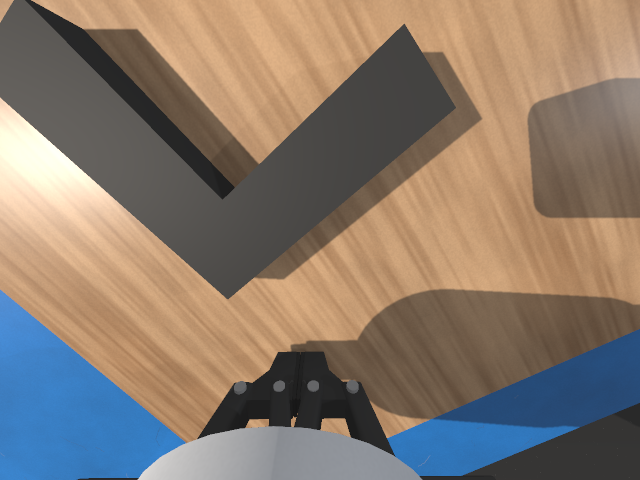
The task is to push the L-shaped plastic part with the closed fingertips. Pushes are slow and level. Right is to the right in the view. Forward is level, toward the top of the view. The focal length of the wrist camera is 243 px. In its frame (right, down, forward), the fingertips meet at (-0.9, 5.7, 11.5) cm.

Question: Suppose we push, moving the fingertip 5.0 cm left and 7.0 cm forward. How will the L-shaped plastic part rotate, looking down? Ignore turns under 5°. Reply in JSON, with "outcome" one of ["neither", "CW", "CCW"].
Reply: {"outcome": "CW"}
